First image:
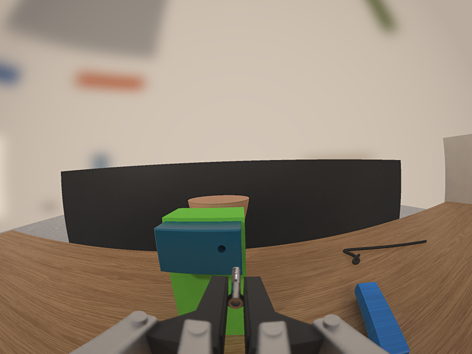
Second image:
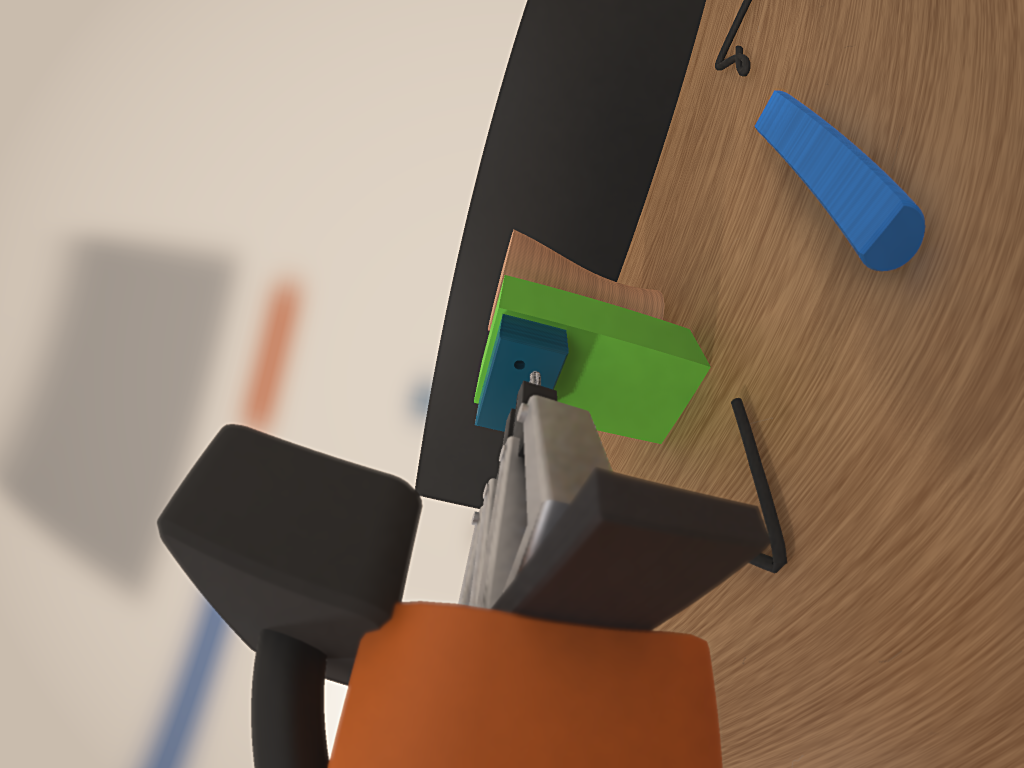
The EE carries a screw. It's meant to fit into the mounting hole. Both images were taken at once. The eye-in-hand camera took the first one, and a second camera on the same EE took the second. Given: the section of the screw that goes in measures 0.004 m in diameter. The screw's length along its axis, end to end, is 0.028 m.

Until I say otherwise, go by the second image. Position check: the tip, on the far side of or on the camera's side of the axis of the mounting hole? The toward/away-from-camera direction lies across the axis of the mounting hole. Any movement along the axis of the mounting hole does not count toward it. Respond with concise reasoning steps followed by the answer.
The second image: tip at (535, 375), mounting hole at (519, 364)
The first image: tip at (236, 270), mounting hole at (221, 249)
Let g be the gap along the axis, d the offset away from the second image's camera, and s the offset to the right in the second image
s ≈ 6.5 mm
In the second image it looks 3.5 mm out along the axis: 0.58 g + 0.82 d - 0.03 s = 3.5
In the first image it looks 9.5 mm across the axis (right is positive): -0.86 d + 0.5 s = 9.5
Solving: g = 16.6 mm, d = -7.3 mm
Answer: camera's side
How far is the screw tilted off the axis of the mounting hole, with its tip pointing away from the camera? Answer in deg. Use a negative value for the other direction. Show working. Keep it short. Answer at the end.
If it were straight, the screw would be seen about 36° from end-on
It's seen about 35° from end-on
Its back end leans 36 - 35 = 1° towards the camera, so its tip points away from the camera
Answer: +1
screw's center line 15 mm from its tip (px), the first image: (235, 285)
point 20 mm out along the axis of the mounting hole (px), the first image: (217, 265)
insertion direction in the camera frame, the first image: [0.03, -0.02, 1.00]
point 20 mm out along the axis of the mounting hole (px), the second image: (517, 395)
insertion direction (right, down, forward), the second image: [0.06, -0.61, 0.79]
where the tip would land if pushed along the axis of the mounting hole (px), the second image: (535, 351)
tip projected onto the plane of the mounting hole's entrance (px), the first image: (237, 256)
